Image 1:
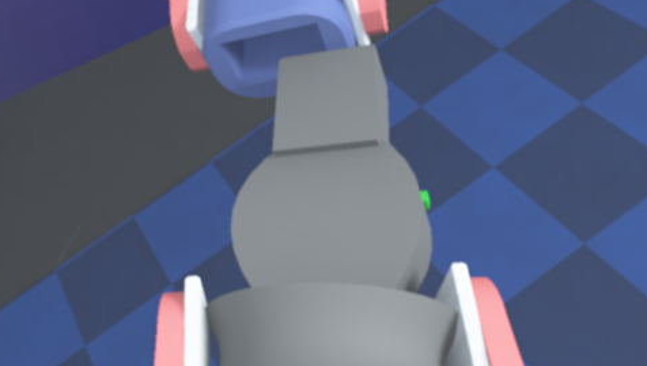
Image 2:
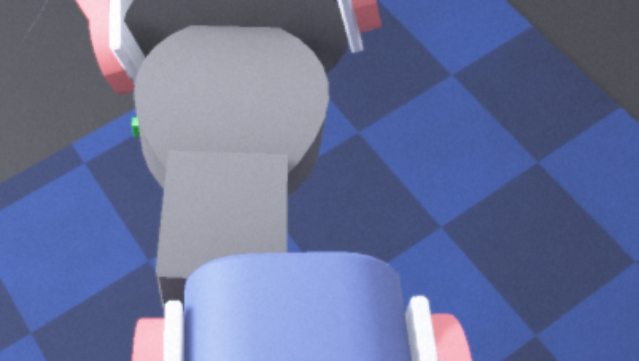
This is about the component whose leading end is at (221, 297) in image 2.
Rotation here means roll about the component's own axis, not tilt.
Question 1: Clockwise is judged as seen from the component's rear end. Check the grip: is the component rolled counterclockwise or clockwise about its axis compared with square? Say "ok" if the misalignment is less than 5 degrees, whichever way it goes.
Counterclockwise

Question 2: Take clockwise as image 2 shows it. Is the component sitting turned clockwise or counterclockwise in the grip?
Clockwise

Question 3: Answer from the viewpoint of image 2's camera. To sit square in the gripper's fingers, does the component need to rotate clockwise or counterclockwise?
Counterclockwise

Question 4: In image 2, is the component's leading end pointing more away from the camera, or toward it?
Toward
